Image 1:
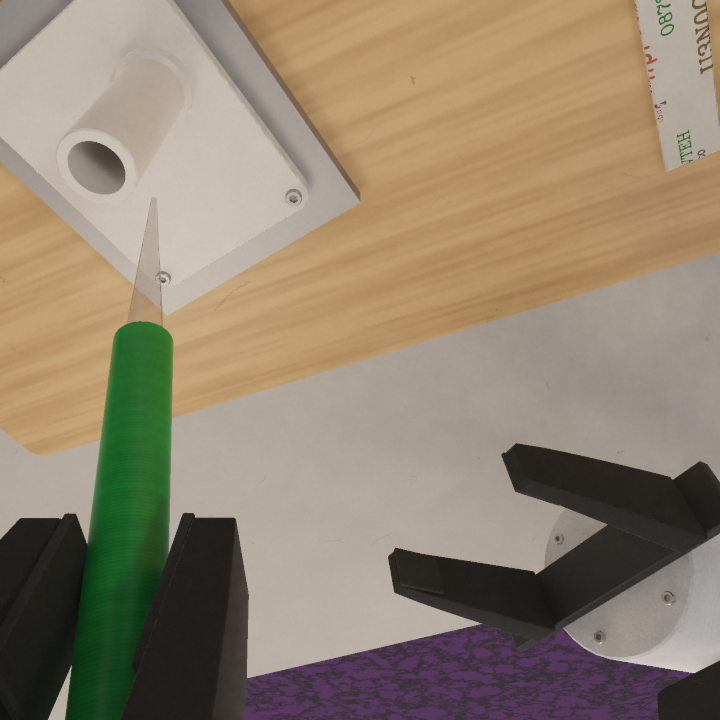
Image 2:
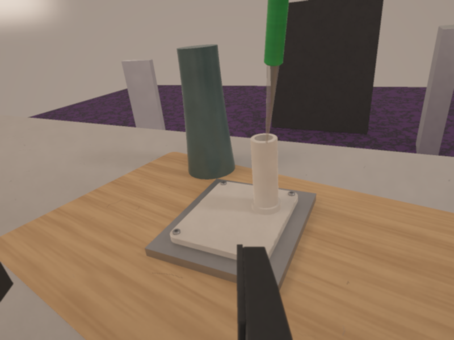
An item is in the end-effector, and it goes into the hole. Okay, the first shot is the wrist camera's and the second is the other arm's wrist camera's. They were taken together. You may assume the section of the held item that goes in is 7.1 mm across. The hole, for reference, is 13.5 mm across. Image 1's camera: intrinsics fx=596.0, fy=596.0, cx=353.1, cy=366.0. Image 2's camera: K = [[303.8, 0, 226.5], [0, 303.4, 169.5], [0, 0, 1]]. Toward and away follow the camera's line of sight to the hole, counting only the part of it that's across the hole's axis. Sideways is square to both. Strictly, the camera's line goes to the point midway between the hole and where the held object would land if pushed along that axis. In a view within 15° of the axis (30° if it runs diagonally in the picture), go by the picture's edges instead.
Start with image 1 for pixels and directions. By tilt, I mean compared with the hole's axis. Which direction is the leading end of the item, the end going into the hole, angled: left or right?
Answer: left
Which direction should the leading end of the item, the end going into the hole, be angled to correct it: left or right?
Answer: right
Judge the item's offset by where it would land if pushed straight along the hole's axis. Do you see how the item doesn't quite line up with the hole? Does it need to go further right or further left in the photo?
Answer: It needs to go further left.
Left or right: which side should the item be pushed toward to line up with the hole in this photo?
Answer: left
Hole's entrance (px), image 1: (96, 168)
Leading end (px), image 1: (154, 199)
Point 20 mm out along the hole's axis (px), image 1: (66, 209)
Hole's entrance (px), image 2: (263, 137)
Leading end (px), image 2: (266, 142)
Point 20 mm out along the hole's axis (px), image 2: (262, 110)
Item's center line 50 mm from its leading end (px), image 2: (272, 67)
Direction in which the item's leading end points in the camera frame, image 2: [0.01, 0.80, 0.60]
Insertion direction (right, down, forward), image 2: [0.09, 0.90, 0.43]
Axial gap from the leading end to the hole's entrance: 1.6 mm
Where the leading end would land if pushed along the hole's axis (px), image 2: (266, 145)
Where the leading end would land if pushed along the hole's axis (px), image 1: (155, 196)
